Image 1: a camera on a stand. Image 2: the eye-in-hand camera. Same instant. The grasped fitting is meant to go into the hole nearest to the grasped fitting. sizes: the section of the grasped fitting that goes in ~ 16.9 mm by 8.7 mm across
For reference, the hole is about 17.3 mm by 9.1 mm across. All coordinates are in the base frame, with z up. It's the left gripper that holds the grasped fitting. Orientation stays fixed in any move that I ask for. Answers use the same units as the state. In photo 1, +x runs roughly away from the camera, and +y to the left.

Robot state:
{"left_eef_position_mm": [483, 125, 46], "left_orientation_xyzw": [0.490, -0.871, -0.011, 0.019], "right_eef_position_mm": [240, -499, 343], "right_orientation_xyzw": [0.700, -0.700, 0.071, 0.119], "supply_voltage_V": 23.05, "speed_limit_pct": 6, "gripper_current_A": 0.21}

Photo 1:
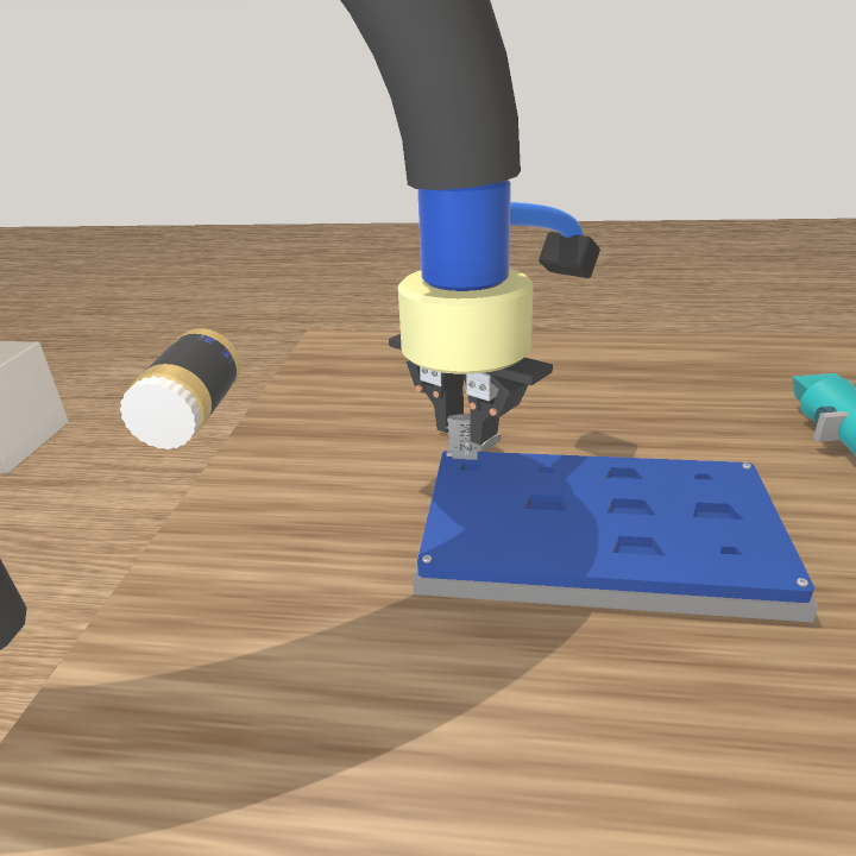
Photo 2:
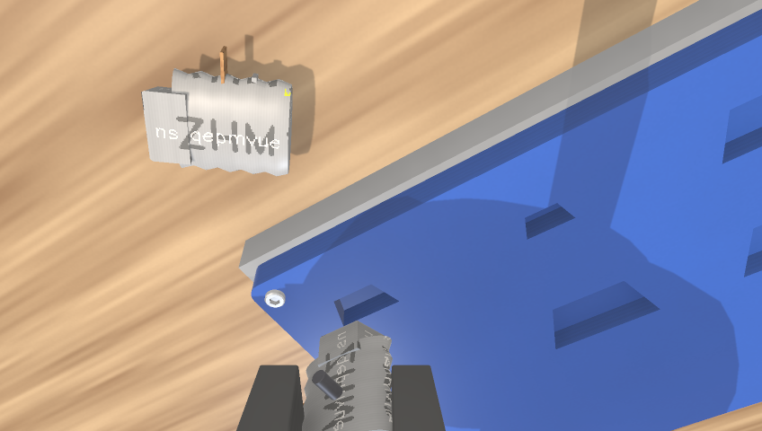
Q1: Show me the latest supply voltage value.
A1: 23.05 V
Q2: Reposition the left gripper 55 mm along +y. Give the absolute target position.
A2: [483, 180, 46]
